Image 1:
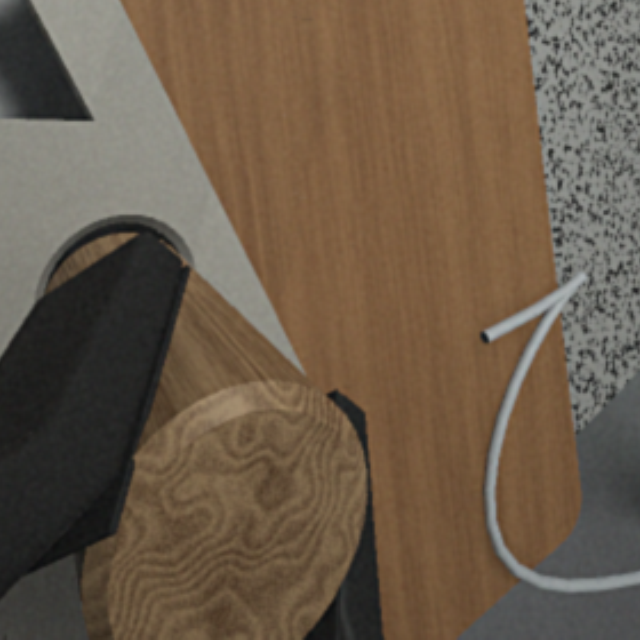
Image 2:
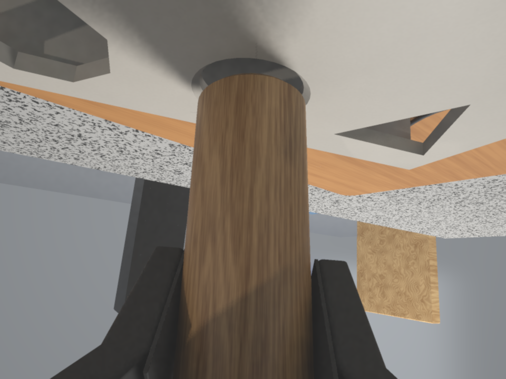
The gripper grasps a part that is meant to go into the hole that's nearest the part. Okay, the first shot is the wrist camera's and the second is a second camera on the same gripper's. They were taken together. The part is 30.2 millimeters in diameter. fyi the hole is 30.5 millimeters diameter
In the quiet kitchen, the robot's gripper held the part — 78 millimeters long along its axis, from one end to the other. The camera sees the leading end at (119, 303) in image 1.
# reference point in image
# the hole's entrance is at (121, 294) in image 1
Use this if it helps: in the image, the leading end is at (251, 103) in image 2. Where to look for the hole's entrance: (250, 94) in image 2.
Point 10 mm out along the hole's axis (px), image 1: (134, 307)
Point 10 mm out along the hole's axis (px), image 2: (248, 126)
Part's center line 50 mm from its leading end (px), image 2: (246, 284)
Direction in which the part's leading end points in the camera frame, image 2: [0.02, -0.95, 0.33]
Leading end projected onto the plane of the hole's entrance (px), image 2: (252, 92)
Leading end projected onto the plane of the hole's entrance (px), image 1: (114, 298)
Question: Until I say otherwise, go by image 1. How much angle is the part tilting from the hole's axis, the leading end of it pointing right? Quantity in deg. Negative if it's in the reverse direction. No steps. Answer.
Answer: 5.8
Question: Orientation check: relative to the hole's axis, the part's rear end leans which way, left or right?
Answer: Left
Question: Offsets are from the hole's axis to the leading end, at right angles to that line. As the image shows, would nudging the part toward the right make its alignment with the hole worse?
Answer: No
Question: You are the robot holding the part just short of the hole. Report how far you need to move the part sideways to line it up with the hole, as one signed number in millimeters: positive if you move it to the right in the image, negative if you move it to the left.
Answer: +1.3 mm
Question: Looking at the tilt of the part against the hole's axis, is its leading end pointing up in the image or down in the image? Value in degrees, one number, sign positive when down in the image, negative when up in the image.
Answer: -1.9
